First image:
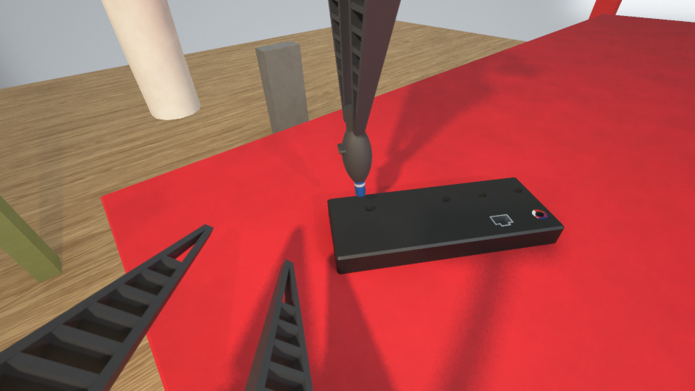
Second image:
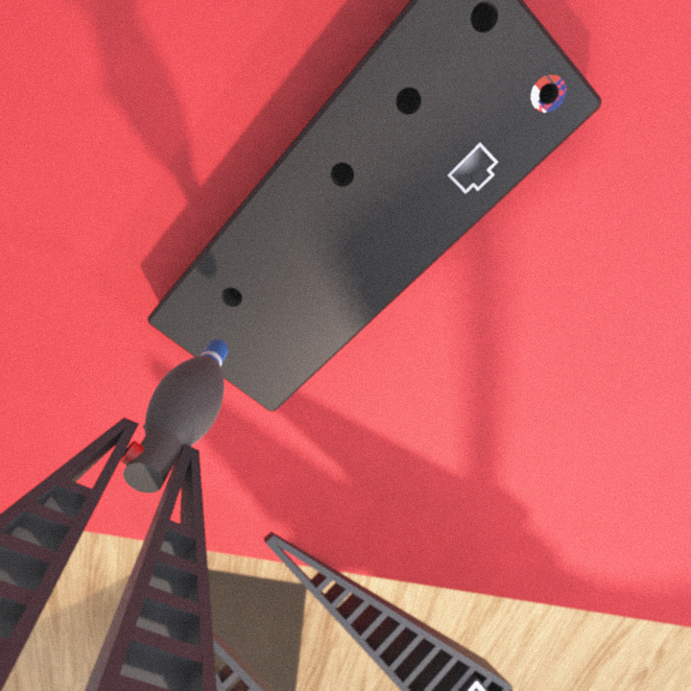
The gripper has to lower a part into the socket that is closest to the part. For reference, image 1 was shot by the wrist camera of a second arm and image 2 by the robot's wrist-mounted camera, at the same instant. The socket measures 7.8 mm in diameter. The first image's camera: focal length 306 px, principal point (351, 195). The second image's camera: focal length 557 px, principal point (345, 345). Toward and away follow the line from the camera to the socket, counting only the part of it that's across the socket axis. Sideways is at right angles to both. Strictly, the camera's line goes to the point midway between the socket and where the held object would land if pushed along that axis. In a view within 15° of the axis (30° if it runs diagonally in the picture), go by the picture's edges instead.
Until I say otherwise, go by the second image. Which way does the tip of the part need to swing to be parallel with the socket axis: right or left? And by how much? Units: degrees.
2.5° left
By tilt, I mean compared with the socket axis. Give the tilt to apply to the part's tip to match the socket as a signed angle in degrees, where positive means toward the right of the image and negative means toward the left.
-2.5°
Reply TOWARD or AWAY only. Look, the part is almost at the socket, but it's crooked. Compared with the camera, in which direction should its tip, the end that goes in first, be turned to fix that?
AWAY
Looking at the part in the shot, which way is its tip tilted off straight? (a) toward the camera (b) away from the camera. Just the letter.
a
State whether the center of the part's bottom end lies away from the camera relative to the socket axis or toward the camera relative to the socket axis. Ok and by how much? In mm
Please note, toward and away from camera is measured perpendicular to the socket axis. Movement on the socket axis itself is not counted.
9.6 mm away
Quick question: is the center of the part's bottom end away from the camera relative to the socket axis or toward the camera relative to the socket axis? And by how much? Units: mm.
9.6 mm away
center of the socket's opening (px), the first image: (370, 208)
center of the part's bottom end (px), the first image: (360, 194)
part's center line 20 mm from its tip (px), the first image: (358, 170)
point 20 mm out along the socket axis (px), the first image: (370, 187)
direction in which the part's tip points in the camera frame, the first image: [0.09, 0.79, 0.61]
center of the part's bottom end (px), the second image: (218, 346)
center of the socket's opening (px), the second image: (231, 297)
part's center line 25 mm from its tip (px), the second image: (194, 388)
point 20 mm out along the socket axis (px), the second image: (219, 321)
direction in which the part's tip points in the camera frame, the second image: [0.10, -0.51, 0.86]
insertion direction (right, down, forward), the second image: [0.03, -0.49, 0.87]
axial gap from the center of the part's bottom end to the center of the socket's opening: 19.1 mm
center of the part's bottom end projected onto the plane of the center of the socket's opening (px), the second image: (230, 321)
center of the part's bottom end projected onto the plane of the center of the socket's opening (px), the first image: (360, 214)
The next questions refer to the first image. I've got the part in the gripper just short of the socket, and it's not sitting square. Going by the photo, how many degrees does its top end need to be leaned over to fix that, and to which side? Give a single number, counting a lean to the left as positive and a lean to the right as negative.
-3.9°
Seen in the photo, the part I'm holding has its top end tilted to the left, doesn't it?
Yes
